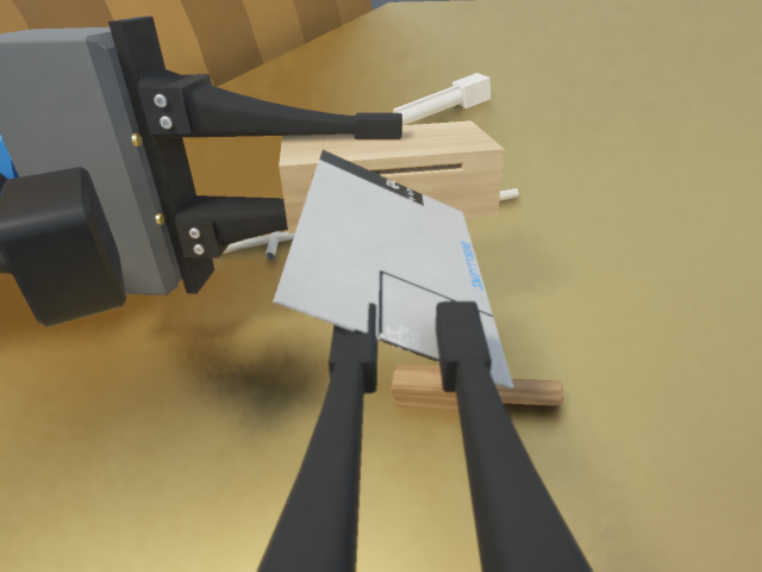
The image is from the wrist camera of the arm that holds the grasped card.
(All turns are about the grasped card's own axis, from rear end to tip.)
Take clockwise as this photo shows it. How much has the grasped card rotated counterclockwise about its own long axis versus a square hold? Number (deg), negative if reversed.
-26.8
